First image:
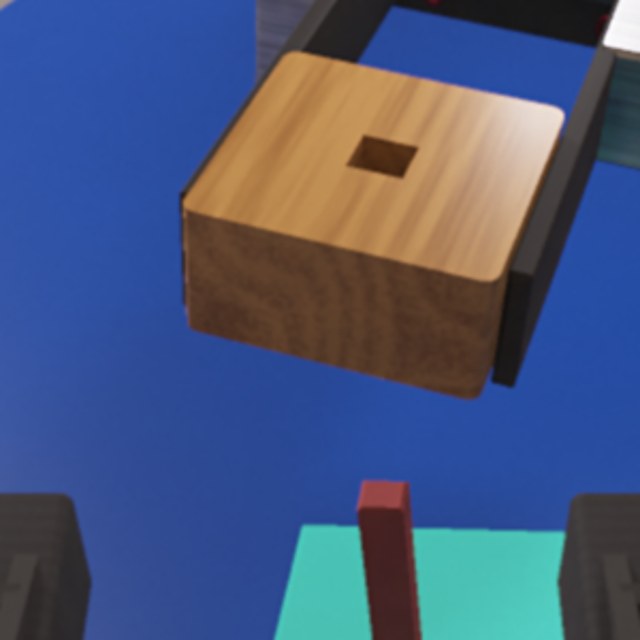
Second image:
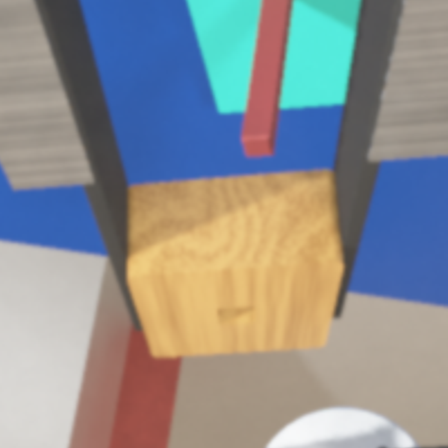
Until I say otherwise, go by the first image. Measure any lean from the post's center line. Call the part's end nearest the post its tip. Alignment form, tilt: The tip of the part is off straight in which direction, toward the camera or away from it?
The tip is off straight by 7° away from the camera.
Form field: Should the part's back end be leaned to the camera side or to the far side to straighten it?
The back end should be leaned 7° to the far side.
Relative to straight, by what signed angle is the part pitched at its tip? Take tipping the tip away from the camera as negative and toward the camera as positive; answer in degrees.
-7°
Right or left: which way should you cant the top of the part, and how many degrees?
Left, 8 degrees
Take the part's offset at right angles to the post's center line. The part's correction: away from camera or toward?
Toward the camera.
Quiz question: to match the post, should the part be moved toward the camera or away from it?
Toward it
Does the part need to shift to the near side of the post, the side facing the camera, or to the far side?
near
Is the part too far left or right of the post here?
right
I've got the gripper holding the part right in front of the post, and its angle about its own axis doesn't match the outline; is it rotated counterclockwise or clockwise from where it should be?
It's rotated 10° clockwise from where it should be.
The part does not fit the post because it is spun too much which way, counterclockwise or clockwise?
clockwise
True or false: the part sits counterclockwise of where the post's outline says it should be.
False.
